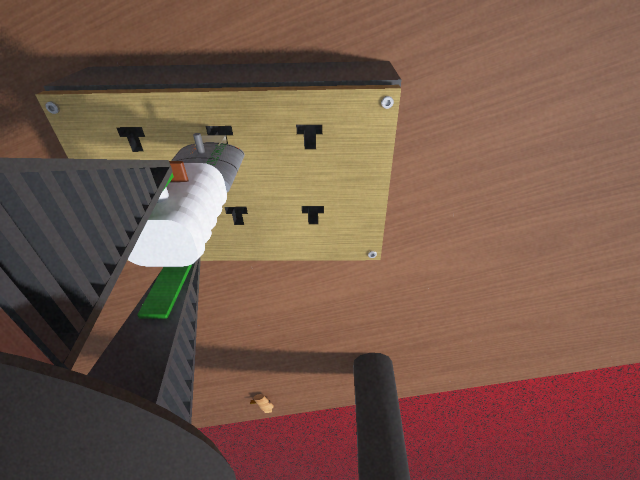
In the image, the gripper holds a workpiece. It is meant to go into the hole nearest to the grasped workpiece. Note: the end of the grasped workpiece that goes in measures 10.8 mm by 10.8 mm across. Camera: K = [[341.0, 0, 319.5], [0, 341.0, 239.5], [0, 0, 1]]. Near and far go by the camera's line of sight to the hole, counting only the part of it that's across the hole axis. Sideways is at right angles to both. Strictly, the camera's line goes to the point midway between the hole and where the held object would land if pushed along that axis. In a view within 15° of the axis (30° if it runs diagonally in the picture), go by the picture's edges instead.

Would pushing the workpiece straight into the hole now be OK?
Yes. It's lined up and straight, so push it straight in.
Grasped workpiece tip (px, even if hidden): (216, 146)
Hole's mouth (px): (221, 138)
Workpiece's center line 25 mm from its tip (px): (200, 172)
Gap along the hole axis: 0.0090 m
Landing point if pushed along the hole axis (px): (221, 138)
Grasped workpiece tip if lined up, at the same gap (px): (216, 146)
